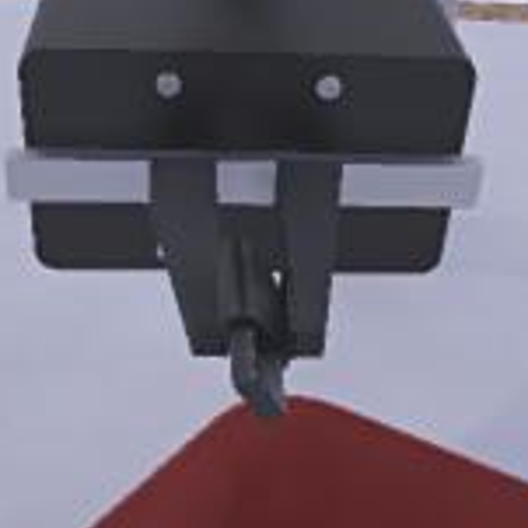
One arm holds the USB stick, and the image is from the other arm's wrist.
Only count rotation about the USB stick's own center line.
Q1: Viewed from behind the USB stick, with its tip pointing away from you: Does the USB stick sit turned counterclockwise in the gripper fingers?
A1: No
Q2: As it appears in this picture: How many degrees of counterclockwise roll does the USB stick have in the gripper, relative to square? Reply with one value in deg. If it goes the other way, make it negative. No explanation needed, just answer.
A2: 30
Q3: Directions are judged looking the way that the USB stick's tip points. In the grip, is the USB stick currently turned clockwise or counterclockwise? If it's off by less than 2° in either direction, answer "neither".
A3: Clockwise
